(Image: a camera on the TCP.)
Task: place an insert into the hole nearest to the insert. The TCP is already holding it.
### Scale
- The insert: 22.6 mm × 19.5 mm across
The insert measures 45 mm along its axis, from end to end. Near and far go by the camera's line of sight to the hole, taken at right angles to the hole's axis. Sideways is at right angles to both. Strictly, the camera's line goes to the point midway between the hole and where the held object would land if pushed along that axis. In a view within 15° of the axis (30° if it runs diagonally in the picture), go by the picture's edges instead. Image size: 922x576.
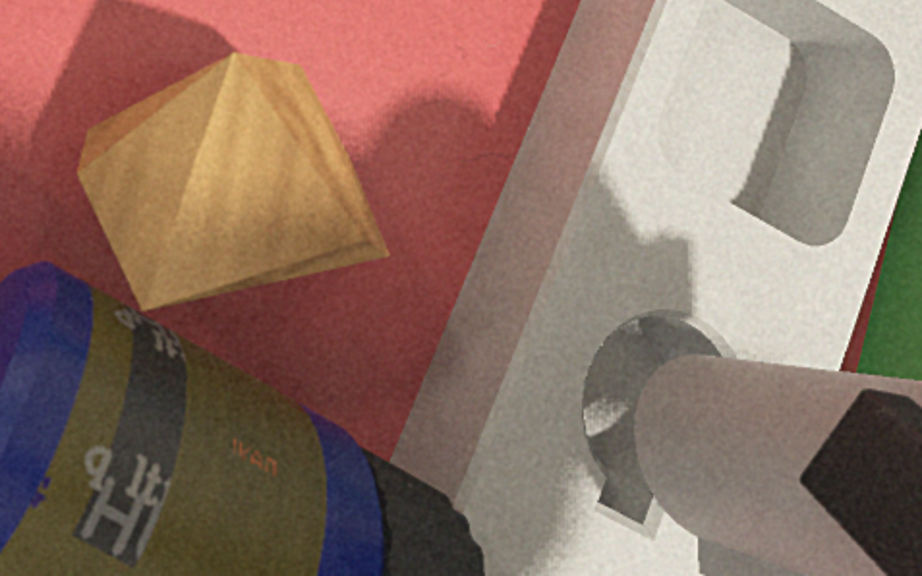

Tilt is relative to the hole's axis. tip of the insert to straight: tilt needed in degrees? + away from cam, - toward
-6°
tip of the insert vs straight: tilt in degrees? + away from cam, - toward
+6°
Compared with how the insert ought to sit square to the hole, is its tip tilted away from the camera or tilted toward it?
Away from the camera
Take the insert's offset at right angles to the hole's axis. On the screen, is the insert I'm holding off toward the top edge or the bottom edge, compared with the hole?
bottom
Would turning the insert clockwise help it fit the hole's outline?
Yes.
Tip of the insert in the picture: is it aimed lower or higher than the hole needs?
lower
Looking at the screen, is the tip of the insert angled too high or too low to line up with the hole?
Too low
